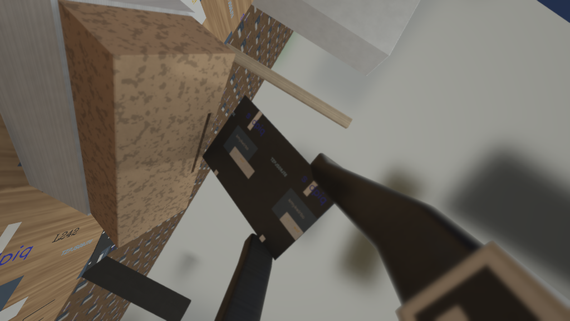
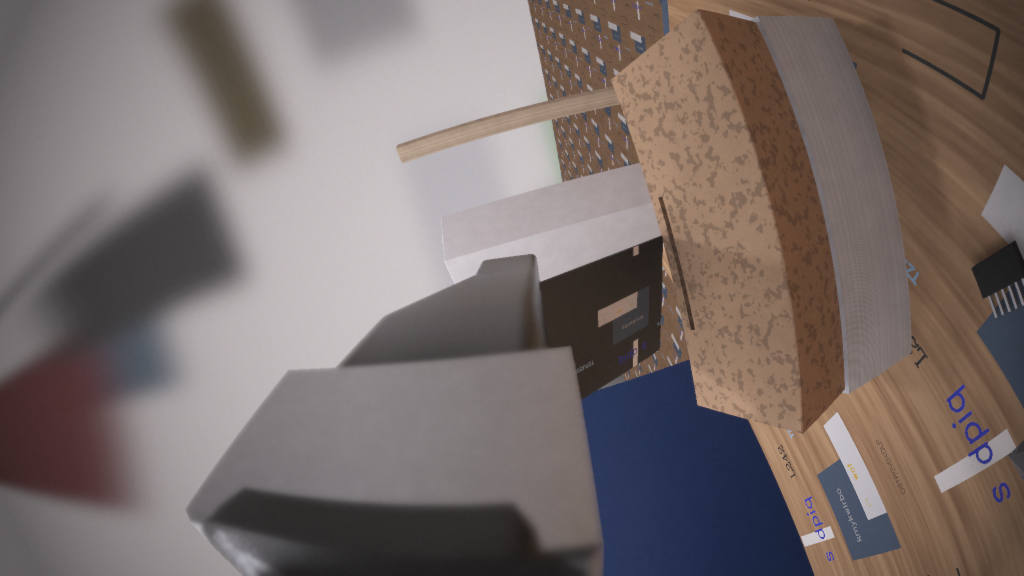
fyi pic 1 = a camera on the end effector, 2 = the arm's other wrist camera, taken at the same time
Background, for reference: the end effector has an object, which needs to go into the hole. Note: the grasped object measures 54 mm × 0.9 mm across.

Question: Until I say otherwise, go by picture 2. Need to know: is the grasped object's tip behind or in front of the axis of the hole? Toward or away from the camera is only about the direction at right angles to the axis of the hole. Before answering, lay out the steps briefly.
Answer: Picture 2: tip at [661, 296], hole at [678, 264]
Picture 1: tip at [222, 127], hole at [199, 146]
Let g be the gap along the axis, d the offset away from picture 2's camera, and s the offset downward in picture 2
s ≈ 9.6 mm
In picture 2 it looks 11.6 mm out along the axis: 0.75 g + 0.66 d - 0.03 s = 11.6
In picture 1 it looks 19.2 mm across the axis (right is positive): 0.89 d + 0.45 s = 19.2
Solving: g = 1.1 mm, d = 16.7 mm
Answer: behind
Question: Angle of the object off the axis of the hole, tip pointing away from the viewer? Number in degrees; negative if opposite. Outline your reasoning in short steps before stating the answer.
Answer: Tip at [661, 296]
50 mm back along its center line: [577, 340]
If it were straight, that would be at [562, 335]
The difference has a component of 9.8 px toward the viewer
At about 1.09 px/mm, that's 9.8 / 1.09 = 9.0 mm
Its back end leans asin(9.0 / 50) = 10° that way, so its tip points away from the viewer
Answer: 10
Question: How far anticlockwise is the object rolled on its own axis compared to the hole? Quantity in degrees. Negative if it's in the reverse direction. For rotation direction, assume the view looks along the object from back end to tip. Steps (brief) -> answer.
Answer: Across its tip, its midline runs from [659, 346] to [662, 238]
Matched to the hole, that would run from [674, 350] to [645, 238]
So it's rolled about 20° clockwise
Answer: -20
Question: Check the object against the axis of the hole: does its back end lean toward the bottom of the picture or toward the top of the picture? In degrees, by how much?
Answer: down, 4 degrees
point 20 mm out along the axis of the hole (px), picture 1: [220, 166]
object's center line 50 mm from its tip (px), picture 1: [266, 182]
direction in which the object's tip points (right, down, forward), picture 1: [-0.61, -0.70, 0.37]
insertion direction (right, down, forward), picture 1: [-0.72, -0.66, 0.21]
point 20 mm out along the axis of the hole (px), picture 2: [641, 278]
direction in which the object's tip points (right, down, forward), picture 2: [0.82, -0.29, 0.50]
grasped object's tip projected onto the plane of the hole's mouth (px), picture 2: [663, 295]
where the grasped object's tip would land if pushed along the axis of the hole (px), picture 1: [221, 126]
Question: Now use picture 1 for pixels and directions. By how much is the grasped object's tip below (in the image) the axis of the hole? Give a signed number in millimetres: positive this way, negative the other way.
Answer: -19.2
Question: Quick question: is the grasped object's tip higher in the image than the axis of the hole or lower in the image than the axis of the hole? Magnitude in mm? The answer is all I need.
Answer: higher, 19.2 mm
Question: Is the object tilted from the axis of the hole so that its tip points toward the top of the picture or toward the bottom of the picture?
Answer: up
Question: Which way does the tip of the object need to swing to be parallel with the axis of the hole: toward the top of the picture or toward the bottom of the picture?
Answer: down
